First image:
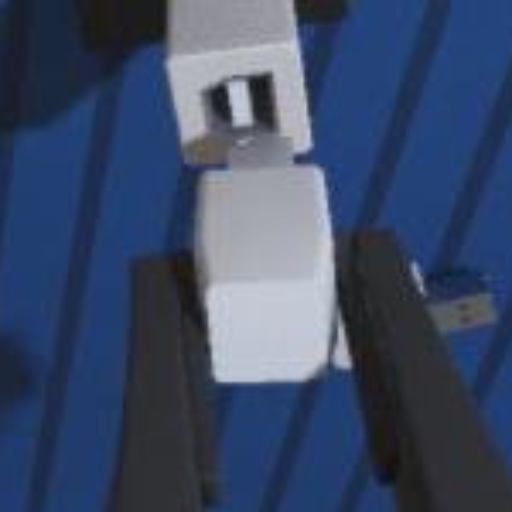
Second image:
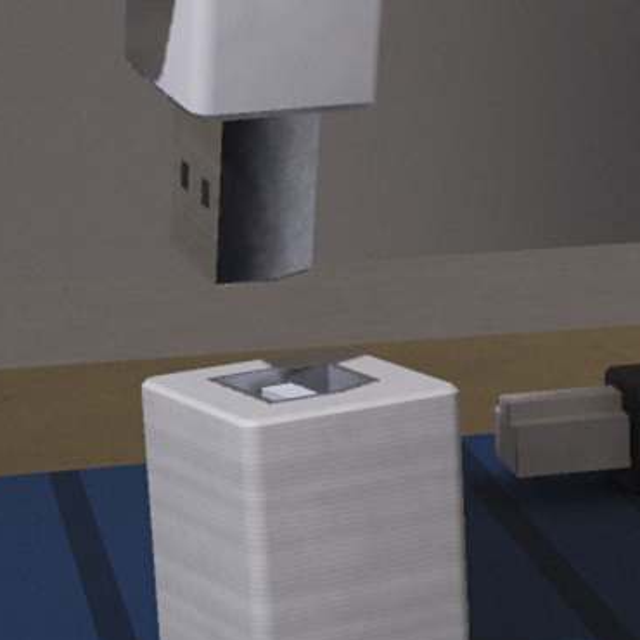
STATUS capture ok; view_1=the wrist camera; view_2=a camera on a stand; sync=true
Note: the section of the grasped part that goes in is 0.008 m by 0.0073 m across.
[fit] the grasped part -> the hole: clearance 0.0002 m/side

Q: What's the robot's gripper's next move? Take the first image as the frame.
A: Swing the grasped part's back end 12 deg away from the camera, pivoting on its tip. Turn it 4 deg counterclockwise, as seen from its back end. Move the grasped part 2.2 mm left and 2.9 mm towards the camera. Then slide it straight in.
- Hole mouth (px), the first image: (240, 107)
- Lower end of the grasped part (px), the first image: (262, 167)
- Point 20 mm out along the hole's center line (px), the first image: (246, 220)
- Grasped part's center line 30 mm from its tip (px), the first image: (267, 319)
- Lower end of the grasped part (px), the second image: (243, 261)
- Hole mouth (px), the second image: (297, 381)
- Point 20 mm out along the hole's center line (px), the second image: (280, 77)
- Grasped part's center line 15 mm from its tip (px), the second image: (253, 40)
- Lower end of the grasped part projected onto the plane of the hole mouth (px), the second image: (250, 378)
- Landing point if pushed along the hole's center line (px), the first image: (259, 125)
